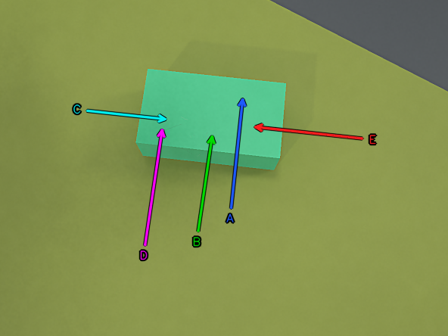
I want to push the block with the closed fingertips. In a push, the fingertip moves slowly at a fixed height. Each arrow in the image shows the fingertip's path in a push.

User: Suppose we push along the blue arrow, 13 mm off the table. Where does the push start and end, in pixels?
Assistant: From (231, 207) to (242, 99)

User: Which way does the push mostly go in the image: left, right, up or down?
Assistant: up

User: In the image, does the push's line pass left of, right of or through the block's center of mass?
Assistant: Right of it

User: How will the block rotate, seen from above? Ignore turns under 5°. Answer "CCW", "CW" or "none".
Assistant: CCW
